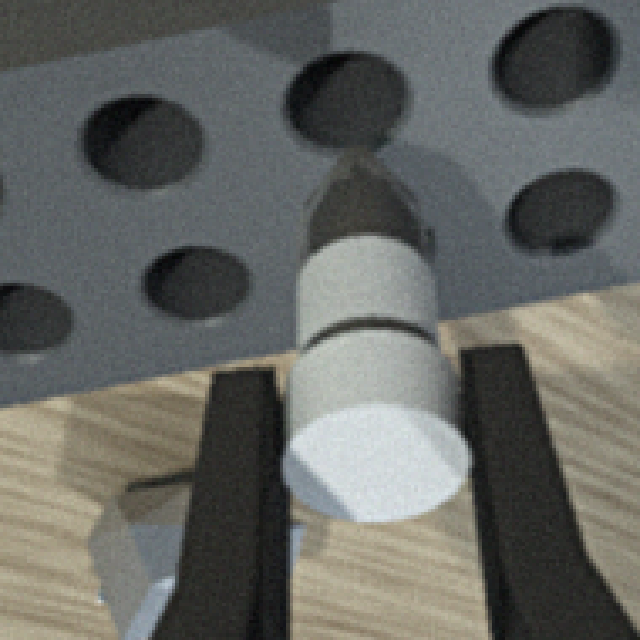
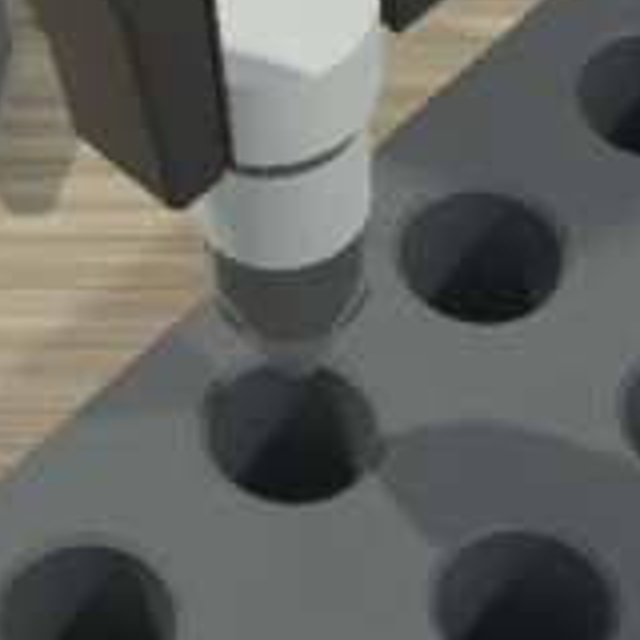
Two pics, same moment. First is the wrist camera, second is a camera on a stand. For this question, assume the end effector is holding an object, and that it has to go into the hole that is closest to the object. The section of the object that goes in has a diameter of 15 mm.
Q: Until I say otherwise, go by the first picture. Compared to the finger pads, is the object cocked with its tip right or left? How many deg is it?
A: 0 degrees
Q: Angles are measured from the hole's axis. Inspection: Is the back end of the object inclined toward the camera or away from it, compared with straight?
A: The back end is inclined 4° toward the camera.
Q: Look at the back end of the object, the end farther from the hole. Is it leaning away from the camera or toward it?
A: Toward it
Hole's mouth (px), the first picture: (347, 106)
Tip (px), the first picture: (357, 156)
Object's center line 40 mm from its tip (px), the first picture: (371, 392)
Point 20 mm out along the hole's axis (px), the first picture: (366, 207)
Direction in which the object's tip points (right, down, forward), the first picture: [-0.03, -0.69, 0.72]
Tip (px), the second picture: (298, 360)
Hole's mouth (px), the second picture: (293, 426)
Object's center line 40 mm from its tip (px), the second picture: (270, 76)
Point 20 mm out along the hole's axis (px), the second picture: (302, 299)
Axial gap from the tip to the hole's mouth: 10.6 mm
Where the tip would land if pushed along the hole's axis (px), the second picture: (293, 425)
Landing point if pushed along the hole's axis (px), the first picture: (348, 105)
